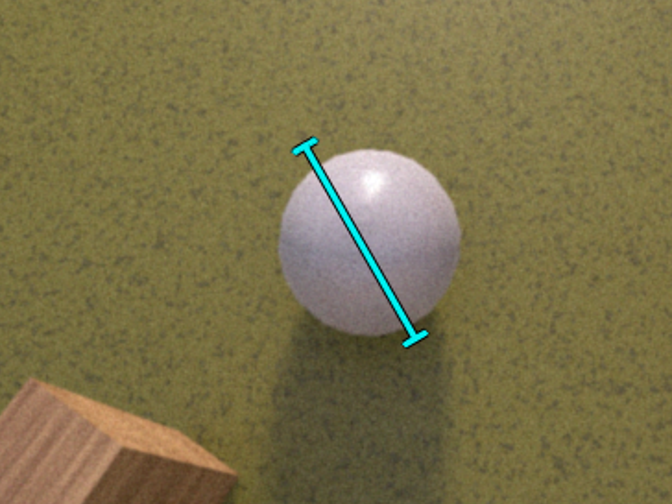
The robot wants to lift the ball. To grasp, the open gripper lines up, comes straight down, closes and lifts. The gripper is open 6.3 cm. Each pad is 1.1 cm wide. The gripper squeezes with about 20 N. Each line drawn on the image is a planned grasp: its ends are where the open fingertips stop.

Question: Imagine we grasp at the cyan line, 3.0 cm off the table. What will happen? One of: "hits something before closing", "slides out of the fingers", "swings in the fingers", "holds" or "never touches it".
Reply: holds
